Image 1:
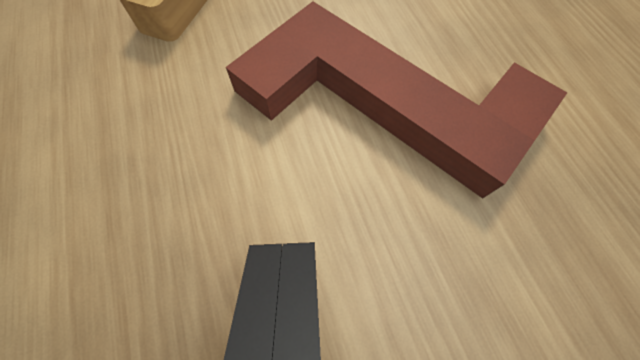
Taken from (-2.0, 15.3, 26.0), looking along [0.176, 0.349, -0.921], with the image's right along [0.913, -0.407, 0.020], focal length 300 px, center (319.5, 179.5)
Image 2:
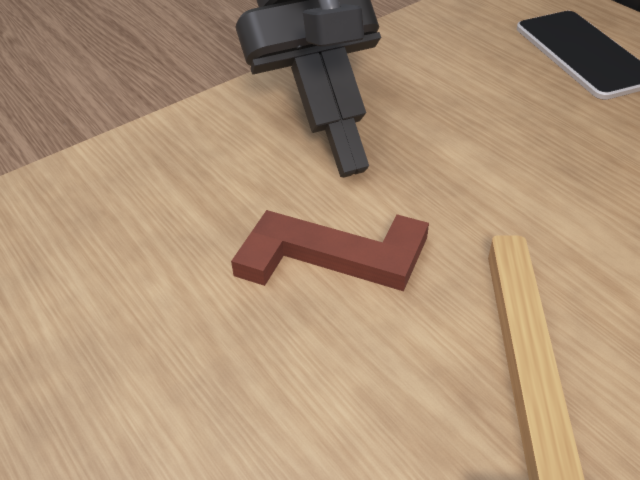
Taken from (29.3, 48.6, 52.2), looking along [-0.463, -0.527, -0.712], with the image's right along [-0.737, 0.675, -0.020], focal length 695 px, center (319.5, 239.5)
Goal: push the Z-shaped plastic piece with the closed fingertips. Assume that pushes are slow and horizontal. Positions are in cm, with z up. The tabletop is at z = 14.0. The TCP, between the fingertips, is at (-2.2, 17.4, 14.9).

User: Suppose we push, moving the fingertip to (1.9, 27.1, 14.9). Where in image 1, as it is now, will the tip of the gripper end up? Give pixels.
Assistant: (290, 39)

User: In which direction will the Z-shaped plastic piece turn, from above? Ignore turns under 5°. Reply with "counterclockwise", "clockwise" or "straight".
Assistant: clockwise

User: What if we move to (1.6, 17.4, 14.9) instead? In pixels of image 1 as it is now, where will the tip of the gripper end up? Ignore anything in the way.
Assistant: (377, 213)

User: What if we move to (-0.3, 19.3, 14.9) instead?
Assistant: (313, 189)

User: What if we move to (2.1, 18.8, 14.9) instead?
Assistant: (372, 177)
